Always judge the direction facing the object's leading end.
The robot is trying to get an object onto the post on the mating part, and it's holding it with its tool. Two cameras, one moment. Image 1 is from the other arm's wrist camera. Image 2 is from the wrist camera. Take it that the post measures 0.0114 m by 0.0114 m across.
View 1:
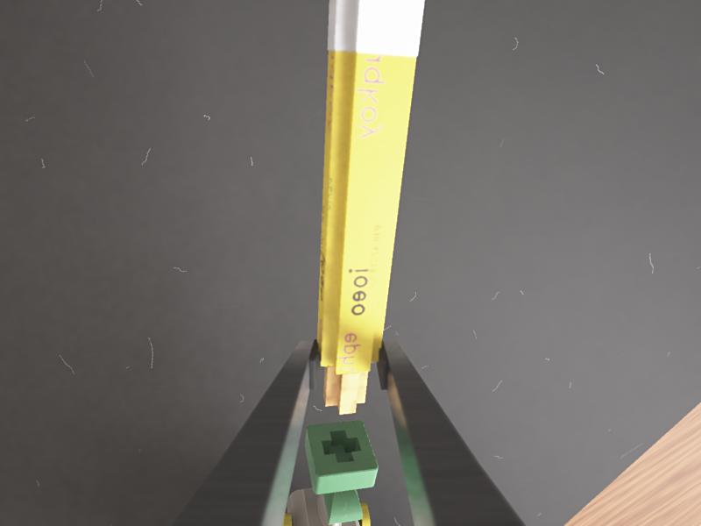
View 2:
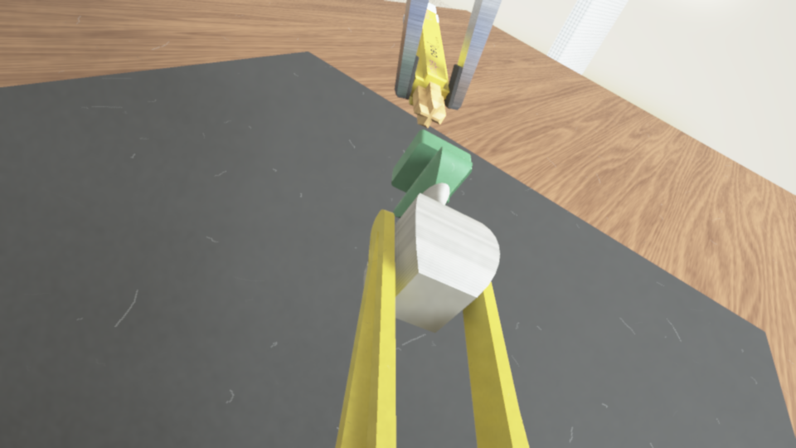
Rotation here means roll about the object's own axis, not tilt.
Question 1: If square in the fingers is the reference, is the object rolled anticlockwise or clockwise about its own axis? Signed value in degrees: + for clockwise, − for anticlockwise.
-3.4
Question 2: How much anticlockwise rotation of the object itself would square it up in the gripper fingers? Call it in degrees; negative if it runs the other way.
-3.4
